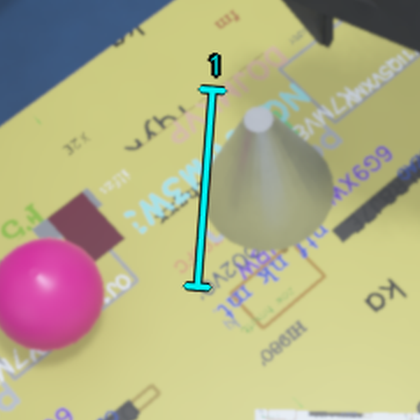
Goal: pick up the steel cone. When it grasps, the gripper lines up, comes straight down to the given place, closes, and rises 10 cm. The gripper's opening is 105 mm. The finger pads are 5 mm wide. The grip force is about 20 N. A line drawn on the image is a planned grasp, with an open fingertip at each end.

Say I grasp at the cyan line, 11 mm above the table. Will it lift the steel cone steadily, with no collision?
No.
